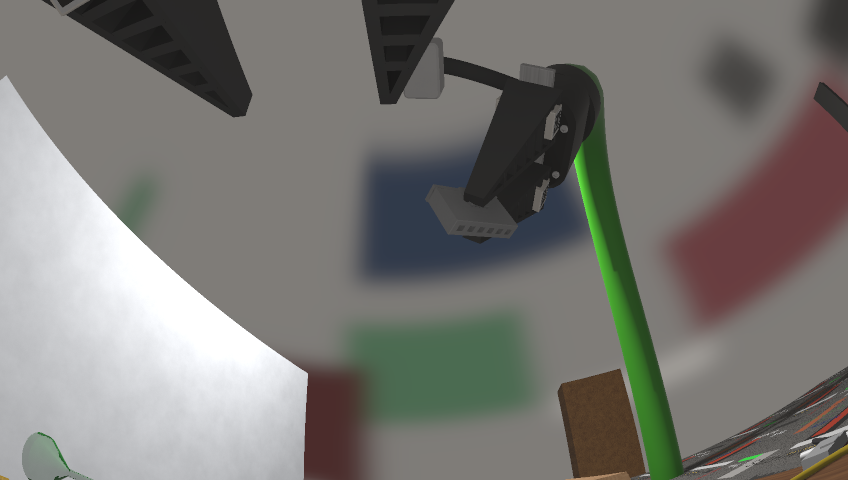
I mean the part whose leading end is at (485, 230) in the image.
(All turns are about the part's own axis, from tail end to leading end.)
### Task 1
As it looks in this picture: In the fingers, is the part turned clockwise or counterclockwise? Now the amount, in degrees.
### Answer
clockwise, 27.6 deg

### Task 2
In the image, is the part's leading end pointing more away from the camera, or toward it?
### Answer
toward
